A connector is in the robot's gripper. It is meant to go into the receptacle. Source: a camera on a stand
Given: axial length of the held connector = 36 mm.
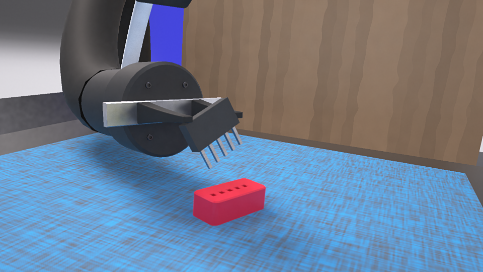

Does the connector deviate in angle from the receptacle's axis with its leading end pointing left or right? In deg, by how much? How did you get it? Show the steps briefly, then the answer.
Leading end at [226, 155]
30 mm back along its center line: [207, 119]
If it were straight, that would be at [229, 114]
The difference has a component of 20.8 px left
At about 1.42 px/mm, that's 20.8 / 1.42 = 14.6 mm
Its back end leans asin(14.6 / 30) = 29° that way, so its leading end points right
Final answer: right, 29°
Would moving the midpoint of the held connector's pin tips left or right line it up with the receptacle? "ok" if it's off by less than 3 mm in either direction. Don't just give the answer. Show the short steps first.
Leading end at [226, 155], receptacle at [229, 189]
Gap along the axis ≈ 25.6 mm
Pushed straight in, it lands at [223, 188]
Its miss has a component of 6.3 px left
Scale that way ≈ 1.36 px/mm
Offset = 6.3 / 1.36 = 4.6 mm
Final answer: right
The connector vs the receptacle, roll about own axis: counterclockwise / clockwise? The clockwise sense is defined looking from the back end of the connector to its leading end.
clockwise
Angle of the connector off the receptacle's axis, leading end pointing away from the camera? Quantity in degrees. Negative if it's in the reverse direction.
6
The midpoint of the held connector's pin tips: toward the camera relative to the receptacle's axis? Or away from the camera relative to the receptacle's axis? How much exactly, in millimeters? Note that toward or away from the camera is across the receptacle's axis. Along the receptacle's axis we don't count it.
away, 1.3 mm
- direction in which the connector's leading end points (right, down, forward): [0.42, 0.86, 0.29]
